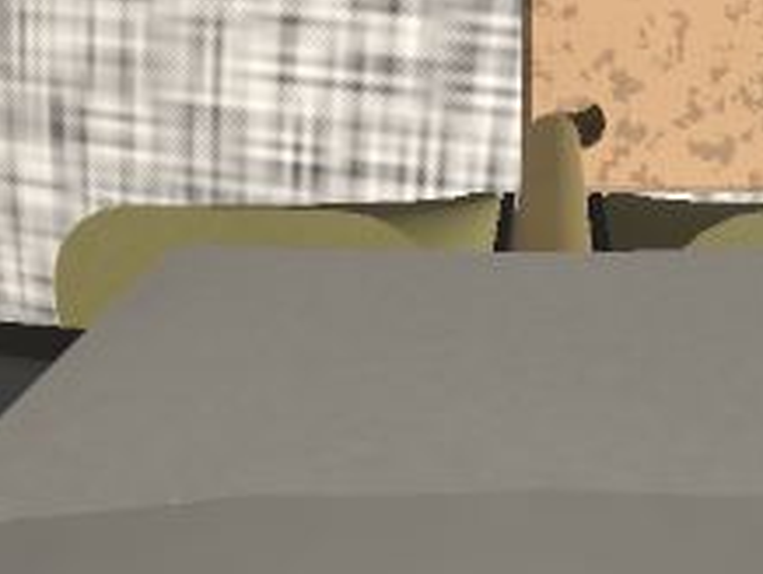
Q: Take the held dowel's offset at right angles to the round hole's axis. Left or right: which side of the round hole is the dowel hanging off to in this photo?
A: left
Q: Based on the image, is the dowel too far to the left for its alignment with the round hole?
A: Yes
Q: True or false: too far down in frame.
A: False
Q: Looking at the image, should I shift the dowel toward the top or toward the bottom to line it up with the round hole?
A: Shift it toward the bottom of the image.
